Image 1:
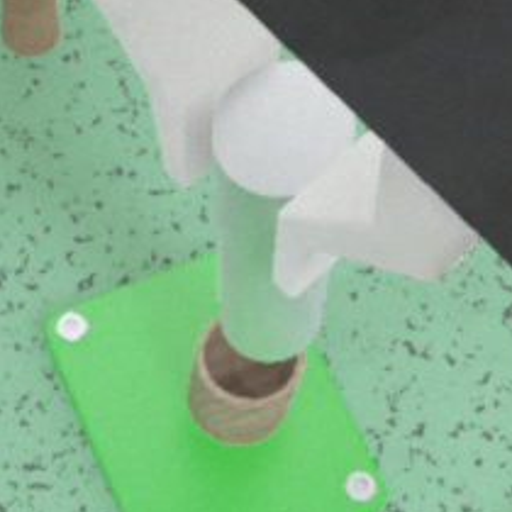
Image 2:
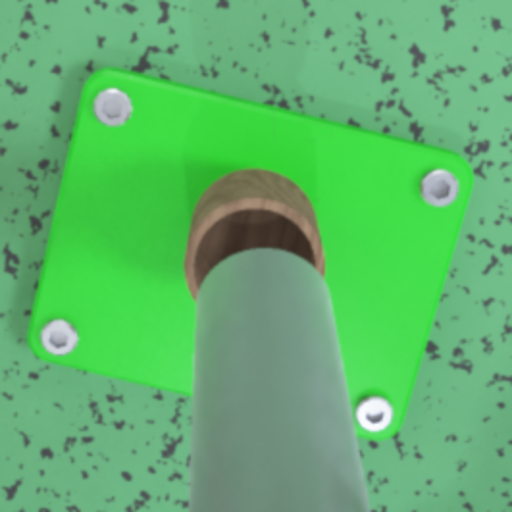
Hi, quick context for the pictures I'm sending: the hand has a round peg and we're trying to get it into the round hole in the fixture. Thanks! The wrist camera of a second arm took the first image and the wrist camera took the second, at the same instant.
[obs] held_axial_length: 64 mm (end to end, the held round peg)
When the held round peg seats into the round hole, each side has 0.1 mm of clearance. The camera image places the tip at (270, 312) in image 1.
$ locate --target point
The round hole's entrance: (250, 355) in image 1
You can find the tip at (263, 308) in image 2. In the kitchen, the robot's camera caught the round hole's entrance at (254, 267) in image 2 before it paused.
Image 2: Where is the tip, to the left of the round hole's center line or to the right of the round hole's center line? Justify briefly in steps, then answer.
Tip at (263, 308), round hole at (254, 267)
Gap along the axis ≈ 17.8 mm
Pushed straight in, it lands at (262, 265)
Its miss has a component of 7.3 px right
Scale that way ≈ 6.89 px/mm
Offset = 7.3 / 6.89 = 1.1 mm
So: right
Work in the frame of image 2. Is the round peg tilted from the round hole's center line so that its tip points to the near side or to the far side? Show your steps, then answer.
If it were straight, the round peg would be seen about 20° from end-on
It's seen about 31° from end-on
Its tail end leans 31 - 20 = 11° to the far side, so its tip points to the near side
So: near side
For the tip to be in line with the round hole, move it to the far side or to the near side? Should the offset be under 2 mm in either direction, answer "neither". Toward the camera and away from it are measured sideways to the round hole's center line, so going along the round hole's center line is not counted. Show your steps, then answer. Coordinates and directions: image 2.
Image 2: tip at (263, 308), round hole at (254, 267)
Image 1: tip at (270, 312), round hole at (250, 355)
Let g be the gap along the axis, d the offset away from image 2's camera, and s the offset to the right in image 2
s ≈ 1.1 mm
In image 2 it looks 5.3 mm out along the axis: 0.31 g + 0.95 d - 0.01 s = 5.3
In image 1 it looks 7.9 mm out along the axis: 0.46 g - 0.73 d - 0.5 s = 7.9
Solving: g = 17.9 mm, d = -0.3 mm
So: neither
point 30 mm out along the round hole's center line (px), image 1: (275, 273)
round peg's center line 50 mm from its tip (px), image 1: (279, 180)
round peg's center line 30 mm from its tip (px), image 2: (274, 461)
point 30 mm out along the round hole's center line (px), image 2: (255, 348)
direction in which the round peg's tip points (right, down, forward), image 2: [-0.01, -0.35, 0.94]
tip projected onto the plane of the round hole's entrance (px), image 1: (255, 358)
